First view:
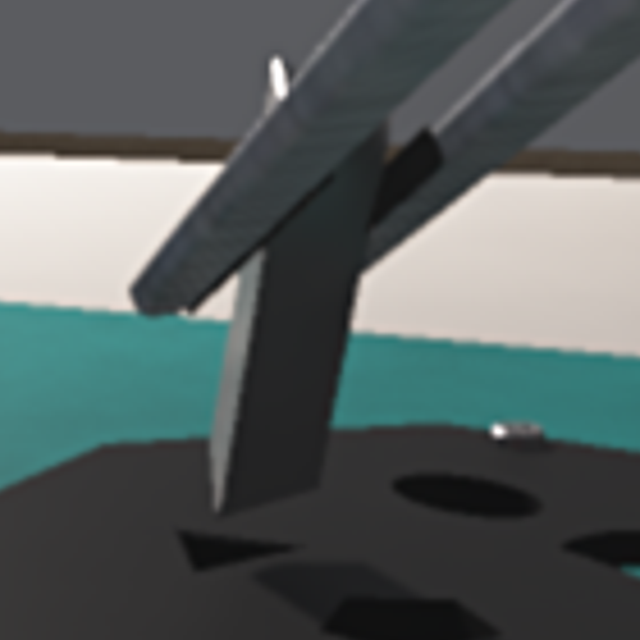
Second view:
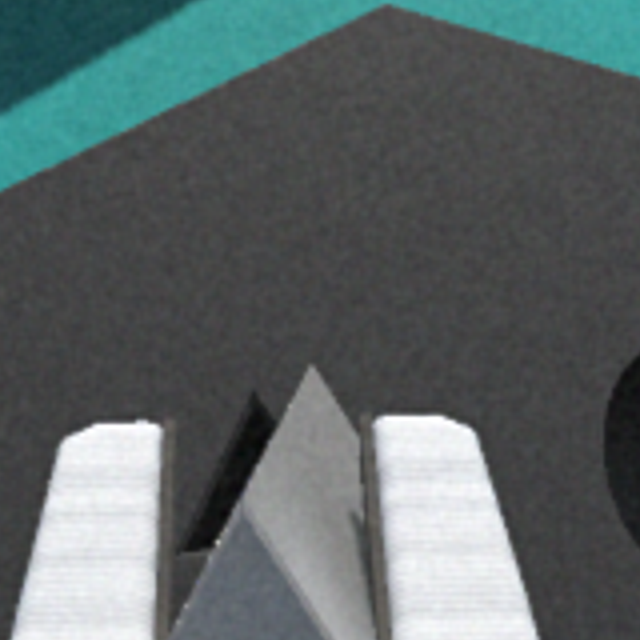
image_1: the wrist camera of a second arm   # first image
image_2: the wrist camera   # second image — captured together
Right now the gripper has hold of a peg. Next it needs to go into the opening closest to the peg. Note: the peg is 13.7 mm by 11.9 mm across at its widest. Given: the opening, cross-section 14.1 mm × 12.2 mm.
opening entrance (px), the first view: (225, 549)
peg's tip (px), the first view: (248, 486)
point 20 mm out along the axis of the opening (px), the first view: (227, 377)
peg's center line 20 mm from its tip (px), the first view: (274, 342)
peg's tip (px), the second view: (316, 458)
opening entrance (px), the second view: (262, 496)
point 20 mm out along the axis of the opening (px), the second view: (261, 452)
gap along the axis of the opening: 6 mm
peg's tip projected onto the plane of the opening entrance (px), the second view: (314, 471)
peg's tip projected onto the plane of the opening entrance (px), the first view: (247, 538)
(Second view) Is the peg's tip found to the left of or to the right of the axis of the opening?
right
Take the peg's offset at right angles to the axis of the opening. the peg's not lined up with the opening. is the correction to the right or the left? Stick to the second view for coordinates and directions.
to the left
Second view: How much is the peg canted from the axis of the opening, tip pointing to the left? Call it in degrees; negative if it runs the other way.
-6
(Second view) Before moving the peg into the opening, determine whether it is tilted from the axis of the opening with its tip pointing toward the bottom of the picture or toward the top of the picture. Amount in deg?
22° up
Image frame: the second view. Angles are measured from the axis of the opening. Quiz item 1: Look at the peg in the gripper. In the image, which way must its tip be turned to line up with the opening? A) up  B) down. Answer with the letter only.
B
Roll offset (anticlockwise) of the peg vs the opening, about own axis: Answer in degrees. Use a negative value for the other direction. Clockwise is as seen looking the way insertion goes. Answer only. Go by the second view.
-4
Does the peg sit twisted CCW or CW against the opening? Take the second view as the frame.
It sits twisted 4° CW.
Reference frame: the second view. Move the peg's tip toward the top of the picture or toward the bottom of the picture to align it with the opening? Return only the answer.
down
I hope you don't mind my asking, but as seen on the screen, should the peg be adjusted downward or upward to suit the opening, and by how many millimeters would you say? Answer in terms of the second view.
Downward, 2 mm
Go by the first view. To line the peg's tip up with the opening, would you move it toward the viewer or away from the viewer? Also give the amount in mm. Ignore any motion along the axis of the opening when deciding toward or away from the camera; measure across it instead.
4 mm toward
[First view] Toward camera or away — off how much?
4 mm away from the camera.
